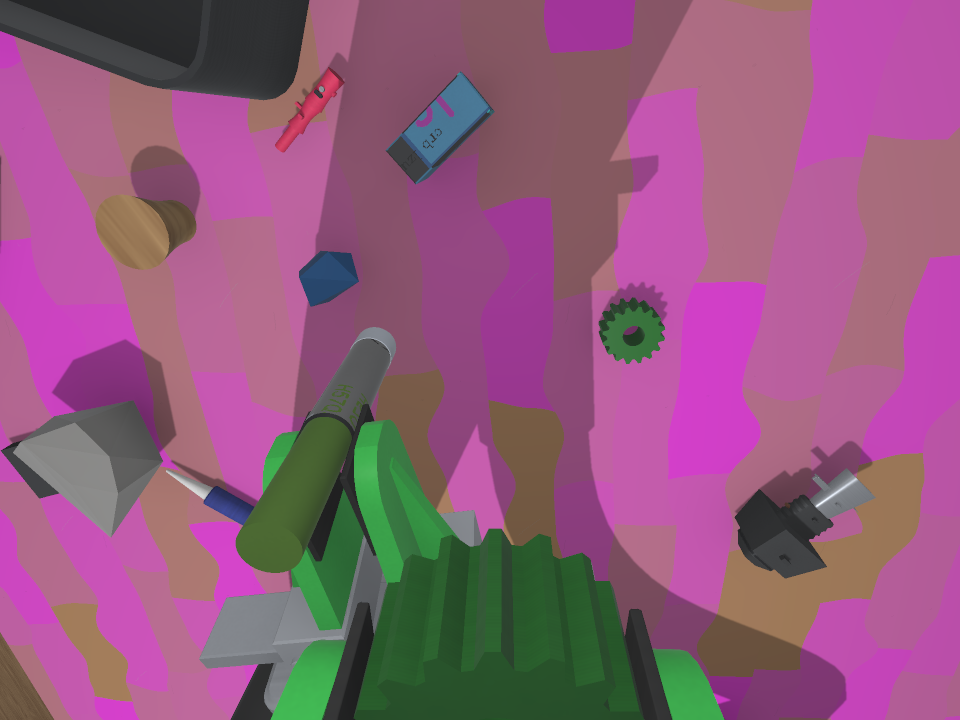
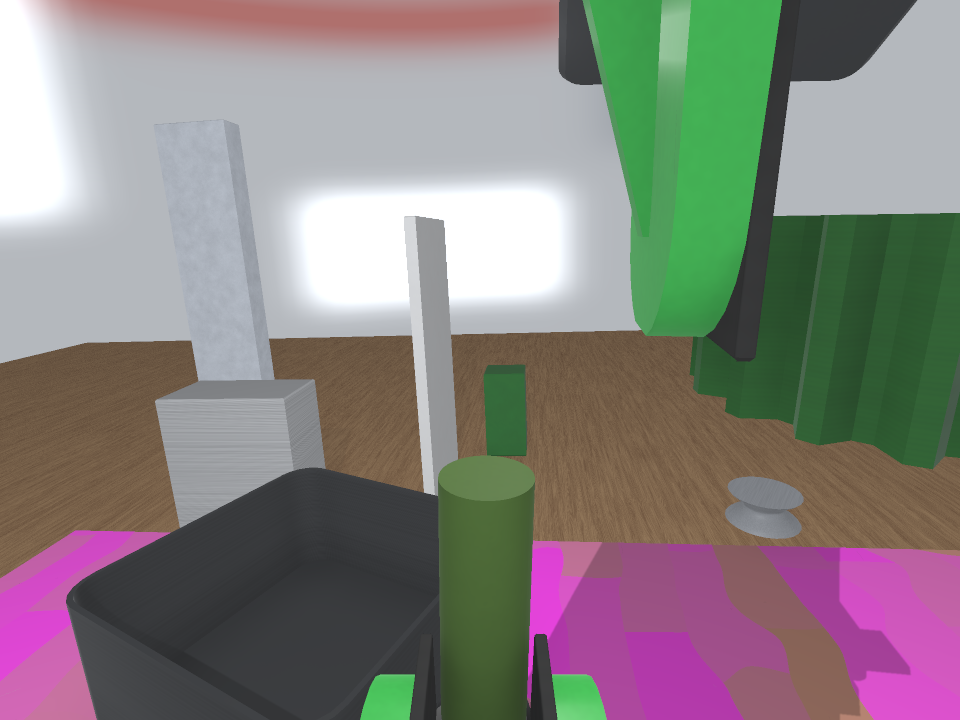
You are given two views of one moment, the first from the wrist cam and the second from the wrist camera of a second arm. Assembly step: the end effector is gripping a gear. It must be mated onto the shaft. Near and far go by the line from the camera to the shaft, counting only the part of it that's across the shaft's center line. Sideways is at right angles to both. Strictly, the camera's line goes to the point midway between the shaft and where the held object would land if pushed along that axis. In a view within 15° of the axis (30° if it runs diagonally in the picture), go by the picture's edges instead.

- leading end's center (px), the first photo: [499, 617]
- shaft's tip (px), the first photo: [269, 548]
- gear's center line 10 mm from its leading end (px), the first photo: [499, 695]
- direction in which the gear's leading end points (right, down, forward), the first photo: [0.03, -0.43, 0.90]
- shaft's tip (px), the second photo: [486, 476]
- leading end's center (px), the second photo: [875, 395]
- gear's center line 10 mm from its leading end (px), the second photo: [897, 282]
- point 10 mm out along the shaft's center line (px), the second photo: [487, 385]
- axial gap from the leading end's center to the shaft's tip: 1.12 cm
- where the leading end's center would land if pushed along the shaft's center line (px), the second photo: [853, 508]
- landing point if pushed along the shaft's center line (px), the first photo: [498, 553]
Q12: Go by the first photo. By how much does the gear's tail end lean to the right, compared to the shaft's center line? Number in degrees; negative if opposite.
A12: -1
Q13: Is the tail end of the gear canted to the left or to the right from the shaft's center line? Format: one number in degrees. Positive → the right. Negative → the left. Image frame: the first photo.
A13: -1
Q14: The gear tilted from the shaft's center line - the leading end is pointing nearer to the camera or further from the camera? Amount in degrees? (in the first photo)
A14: 1° nearer
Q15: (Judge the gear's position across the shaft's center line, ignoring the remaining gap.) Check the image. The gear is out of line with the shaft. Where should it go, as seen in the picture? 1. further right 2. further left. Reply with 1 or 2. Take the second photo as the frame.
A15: 2
